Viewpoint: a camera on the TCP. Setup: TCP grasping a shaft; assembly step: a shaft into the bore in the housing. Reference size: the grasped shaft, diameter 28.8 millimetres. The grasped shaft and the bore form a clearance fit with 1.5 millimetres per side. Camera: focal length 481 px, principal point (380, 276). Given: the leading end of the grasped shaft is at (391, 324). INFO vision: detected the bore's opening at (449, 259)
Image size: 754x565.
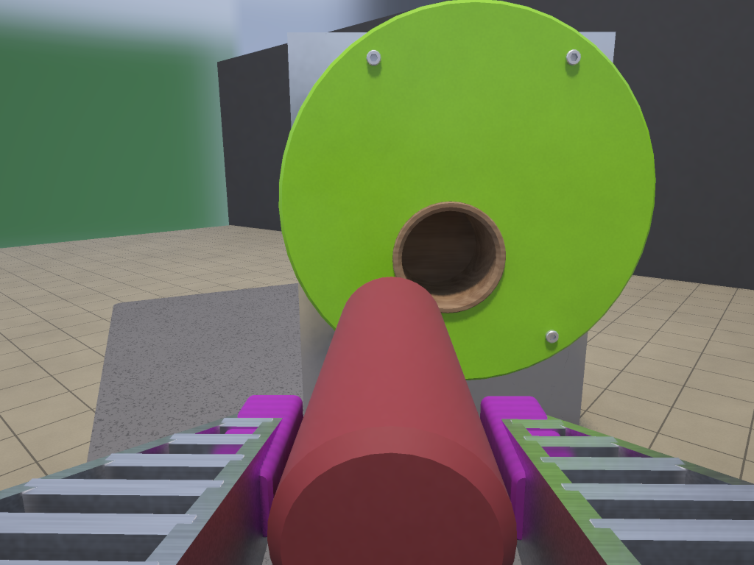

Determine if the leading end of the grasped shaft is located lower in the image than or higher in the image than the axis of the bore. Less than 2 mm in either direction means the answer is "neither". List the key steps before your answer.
Leading end at (391, 324), bore at (449, 259)
Gap along the axis ≈ 26.4 mm
Pushed straight in, it lands at (388, 300)
Its miss has a component of 40.9 px toward the bottom of the picture
Scale that way ≈ 2.9 px/mm
Offset = 40.9 / 2.9 = 14.1 mm
So: Lower
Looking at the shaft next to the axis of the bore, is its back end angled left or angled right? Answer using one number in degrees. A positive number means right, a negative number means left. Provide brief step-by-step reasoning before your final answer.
Leading end at (391, 324)
50 mm back along its center line: (391, 405)
If it were straight, that would be at (401, 410)
The difference has a component of 9.9 px left
At about 5.44 px/mm, that's 9.9 / 5.44 = 1.8 mm
Its back end leans asin(1.8 / 50) = 2° that way, so its leading end points right
So: -2
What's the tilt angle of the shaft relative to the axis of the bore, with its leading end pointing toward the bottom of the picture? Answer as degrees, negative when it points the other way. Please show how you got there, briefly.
Leading end at (391, 324)
50 mm back along its center line: (391, 405)
If it were straight, that would be at (401, 410)
The difference has a component of 4.4 px toward the top of the picture
At about 4.98 px/mm, that's 4.4 / 4.98 = 0.9 mm
Its back end leans asin(0.9 / 50) = 1° that way, so its leading end points toward the bottom of the picture
So: 1
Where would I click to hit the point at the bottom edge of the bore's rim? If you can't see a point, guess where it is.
(448, 304)
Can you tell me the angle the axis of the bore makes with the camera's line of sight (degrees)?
14°
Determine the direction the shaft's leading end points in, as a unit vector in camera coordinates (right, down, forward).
[0.02, -0.20, 0.98]
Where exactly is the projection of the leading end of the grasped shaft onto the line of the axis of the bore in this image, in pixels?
(464, 276)
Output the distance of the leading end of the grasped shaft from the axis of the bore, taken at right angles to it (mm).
24.8 mm
